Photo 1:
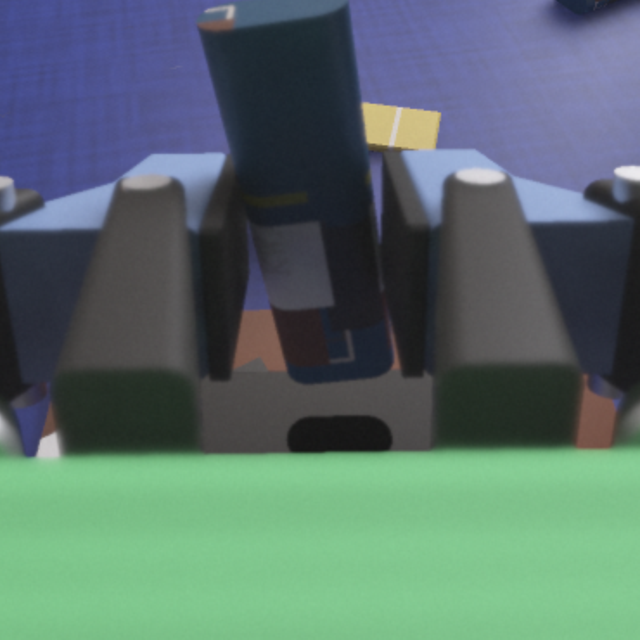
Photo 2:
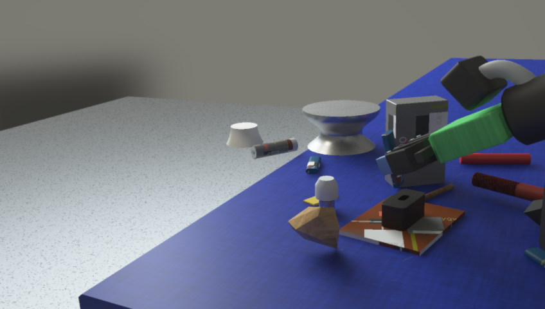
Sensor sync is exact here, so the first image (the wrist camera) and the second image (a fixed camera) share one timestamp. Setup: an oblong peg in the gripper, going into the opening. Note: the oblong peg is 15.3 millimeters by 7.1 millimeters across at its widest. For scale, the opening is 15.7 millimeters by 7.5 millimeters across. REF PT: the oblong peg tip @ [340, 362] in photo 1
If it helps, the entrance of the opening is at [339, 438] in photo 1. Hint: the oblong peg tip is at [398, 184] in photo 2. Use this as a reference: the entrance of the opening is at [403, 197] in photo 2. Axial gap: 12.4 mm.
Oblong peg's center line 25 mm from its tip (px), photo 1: [313, 222]
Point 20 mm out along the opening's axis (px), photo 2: [404, 177]
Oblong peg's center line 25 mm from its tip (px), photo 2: [393, 159]
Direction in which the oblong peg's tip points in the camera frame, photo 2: [0.27, 0.92, 0.28]
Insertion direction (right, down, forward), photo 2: [0.04, 0.96, 0.29]
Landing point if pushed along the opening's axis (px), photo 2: [398, 196]
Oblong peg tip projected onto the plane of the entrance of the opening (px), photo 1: [339, 405]

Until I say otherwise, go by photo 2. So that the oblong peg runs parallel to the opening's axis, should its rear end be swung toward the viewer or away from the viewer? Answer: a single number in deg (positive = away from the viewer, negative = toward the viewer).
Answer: 3

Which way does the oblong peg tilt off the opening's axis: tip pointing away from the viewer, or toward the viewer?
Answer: Away

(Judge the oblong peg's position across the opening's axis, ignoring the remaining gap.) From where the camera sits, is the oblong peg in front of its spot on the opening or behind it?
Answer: behind

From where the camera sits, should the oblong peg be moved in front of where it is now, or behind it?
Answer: in front

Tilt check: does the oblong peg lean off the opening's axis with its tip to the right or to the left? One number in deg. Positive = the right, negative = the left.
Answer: 13

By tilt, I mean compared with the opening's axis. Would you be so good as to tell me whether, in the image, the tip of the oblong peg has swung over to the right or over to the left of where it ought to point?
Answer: It has swung 13° over to the right.

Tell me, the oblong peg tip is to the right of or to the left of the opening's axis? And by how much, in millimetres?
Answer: 5 mm left

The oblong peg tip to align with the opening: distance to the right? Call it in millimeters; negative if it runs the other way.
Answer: 5

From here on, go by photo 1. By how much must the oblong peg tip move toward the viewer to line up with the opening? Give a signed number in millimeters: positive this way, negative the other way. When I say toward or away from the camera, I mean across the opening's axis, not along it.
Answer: 5

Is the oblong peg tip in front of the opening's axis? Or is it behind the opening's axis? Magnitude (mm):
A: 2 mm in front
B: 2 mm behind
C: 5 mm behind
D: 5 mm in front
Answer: C
